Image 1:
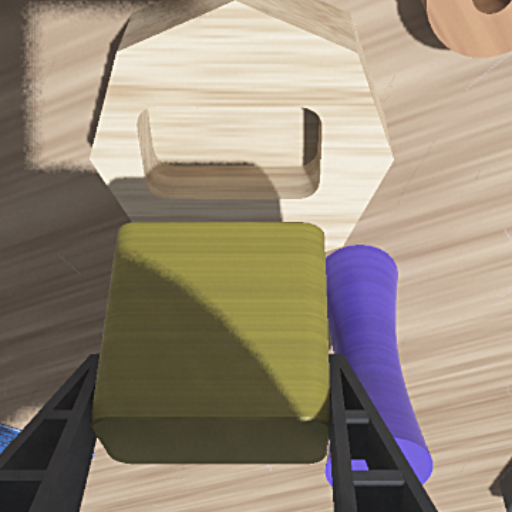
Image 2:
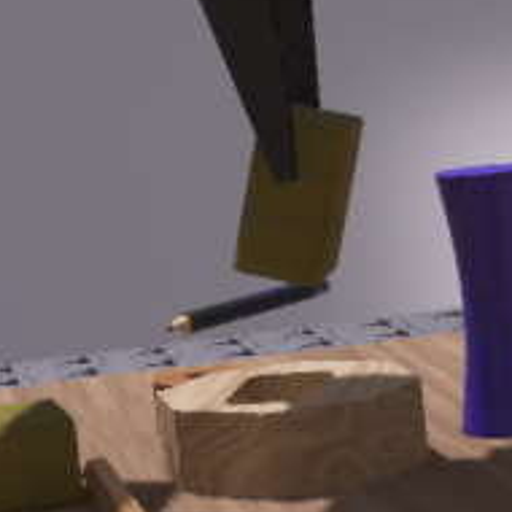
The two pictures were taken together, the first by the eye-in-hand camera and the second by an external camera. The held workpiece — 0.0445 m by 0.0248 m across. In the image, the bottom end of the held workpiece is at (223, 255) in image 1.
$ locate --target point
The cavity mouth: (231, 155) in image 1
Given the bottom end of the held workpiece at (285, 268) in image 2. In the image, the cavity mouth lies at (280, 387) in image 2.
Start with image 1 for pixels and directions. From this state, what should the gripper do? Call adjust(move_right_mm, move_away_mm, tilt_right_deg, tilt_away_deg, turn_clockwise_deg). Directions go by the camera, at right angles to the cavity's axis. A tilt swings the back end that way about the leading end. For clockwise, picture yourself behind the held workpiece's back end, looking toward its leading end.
adjust(-0.6, -5.1, -2, -16, 0)
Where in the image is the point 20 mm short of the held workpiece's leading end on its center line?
(219, 333)
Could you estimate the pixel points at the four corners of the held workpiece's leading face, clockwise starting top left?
(115, 221), (323, 222), (318, 284), (136, 284)
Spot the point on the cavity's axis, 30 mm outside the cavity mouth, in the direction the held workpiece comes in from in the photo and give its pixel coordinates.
(224, 225)
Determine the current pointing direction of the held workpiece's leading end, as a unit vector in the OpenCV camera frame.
[0.00, -0.88, 0.48]
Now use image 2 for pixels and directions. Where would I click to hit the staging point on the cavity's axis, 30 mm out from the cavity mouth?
(269, 284)
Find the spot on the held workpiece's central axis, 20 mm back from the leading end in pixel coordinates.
(297, 200)
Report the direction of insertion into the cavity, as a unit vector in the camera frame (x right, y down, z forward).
[0.11, 0.99, 0.06]
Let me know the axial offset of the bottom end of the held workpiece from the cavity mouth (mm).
34.3 mm
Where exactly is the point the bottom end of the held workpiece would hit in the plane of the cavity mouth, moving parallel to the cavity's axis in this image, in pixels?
(298, 386)
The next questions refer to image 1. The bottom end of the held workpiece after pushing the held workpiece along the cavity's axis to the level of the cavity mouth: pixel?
(231, 173)
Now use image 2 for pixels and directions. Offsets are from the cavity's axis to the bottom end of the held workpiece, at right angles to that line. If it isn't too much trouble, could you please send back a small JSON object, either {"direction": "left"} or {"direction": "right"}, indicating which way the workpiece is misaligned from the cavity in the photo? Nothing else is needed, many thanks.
{"direction": "right"}
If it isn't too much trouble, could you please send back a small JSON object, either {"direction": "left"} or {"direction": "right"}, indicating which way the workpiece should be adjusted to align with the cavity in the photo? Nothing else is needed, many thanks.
{"direction": "left"}
